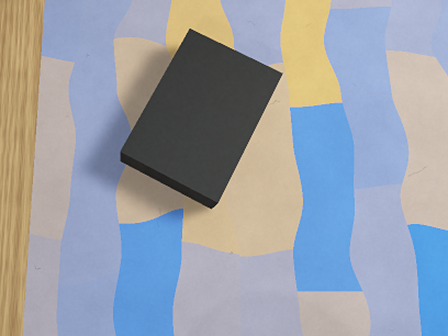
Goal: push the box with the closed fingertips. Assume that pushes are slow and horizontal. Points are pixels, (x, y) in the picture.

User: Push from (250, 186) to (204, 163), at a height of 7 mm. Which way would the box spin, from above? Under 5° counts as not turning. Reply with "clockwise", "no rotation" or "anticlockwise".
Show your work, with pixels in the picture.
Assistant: In the picture, it goes mostly left.
The center of mass is at (200, 117).
The push's line passes below the center of mass.
Pushing left, below the center of mass, turns it clockwise.
Answer: clockwise
